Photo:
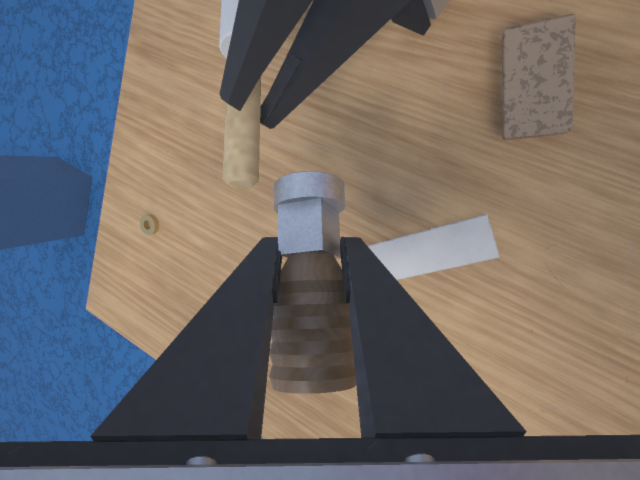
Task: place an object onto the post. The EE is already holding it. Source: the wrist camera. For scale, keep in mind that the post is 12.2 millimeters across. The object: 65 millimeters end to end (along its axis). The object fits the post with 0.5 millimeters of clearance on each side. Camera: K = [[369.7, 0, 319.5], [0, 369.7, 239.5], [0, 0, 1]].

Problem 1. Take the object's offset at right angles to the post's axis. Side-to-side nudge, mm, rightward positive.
-23.3 mm
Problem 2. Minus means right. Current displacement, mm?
-23.3 mm
